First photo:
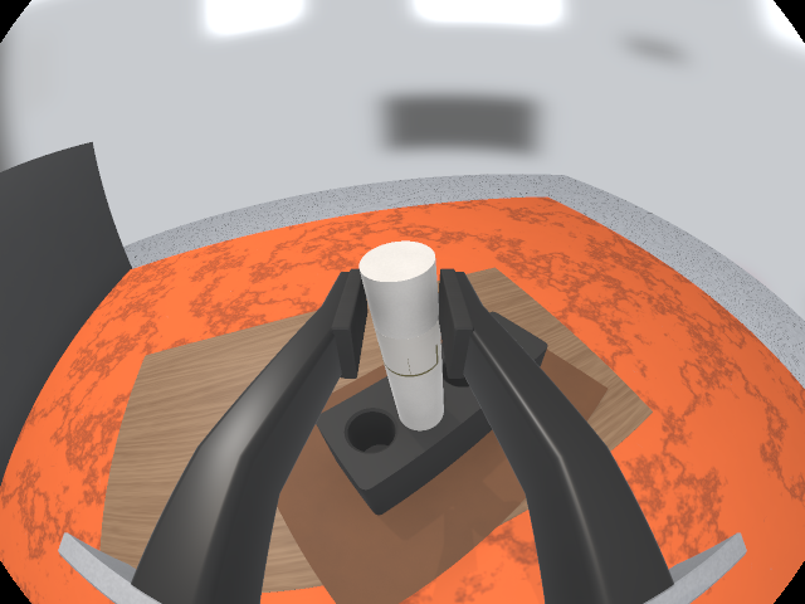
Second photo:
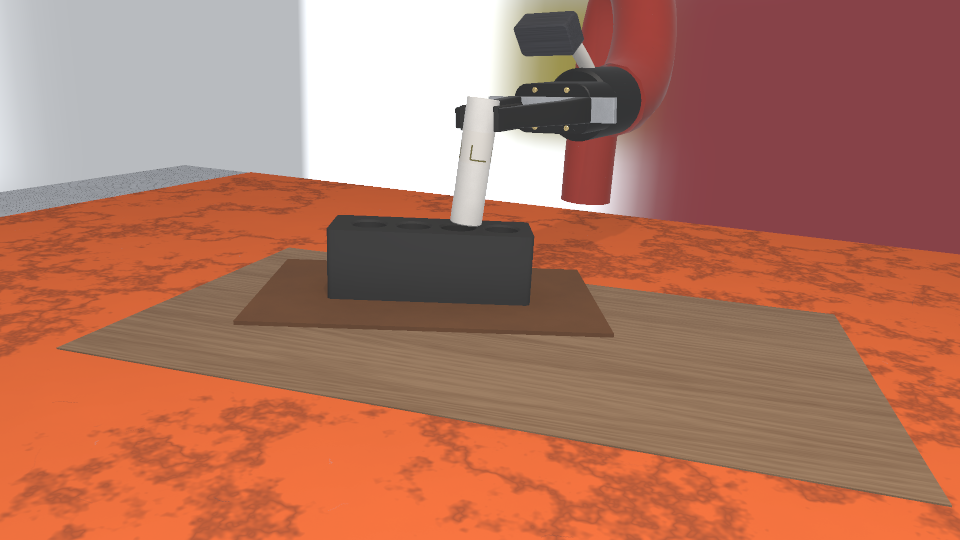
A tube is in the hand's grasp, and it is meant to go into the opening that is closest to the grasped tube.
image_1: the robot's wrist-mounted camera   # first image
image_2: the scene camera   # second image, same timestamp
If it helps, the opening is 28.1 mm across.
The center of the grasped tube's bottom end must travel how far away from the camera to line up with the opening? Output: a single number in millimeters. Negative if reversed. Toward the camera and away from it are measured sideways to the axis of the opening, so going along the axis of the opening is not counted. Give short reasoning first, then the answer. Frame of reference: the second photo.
The second photo: leading end at [465, 223], opening at [457, 227]
The first photo: leading end at [421, 411], opening at [420, 398]
Let g be the gap along the axis, d the offset away from the second photo's camera, and s the offset to the right in the second photo
s ≈ 6.5 mm
In the second photo it looks 3.6 mm out along the axis: 0.98 g + 0.22 d = 3.6
In the first photo it looks -8.0 mm out along the axis: 0.59 g - 0.64 d - 0.5 s = -8.0
Solving: g = 1.7 mm, d = 9.0 mm
Answer: -9.0

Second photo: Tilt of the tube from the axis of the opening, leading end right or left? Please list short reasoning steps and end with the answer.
Leading end at [465, 223]
50 mm back along its center line: [474, 164]
If it were straight, that would be at [468, 163]
The difference has a component of 6.0 px right
At about 1.21 px/mm, that's 6.0 / 1.21 = 5.0 mm
Its tail end leans asin(5.0 / 50) = 6° that way, so its leading end points left
Answer: left

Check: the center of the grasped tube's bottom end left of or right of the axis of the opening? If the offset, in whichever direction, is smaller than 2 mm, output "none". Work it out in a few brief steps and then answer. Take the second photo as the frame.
Leading end at [465, 223], opening at [457, 227]
Gap along the axis ≈ 1.7 mm
Pushed straight in, it lands at [465, 225]
Its miss has a component of 7.8 px right
Scale that way ≈ 1.2 px/mm
Offset = 7.8 / 1.2 = 6.5 mm
Answer: right
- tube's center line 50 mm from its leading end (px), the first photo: [412, 358]
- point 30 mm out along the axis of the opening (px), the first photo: [419, 366]
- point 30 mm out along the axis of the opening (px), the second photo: [459, 191]
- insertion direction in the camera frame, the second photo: [-0.05, 0.96, 0.28]
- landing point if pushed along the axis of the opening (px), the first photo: [421, 413]
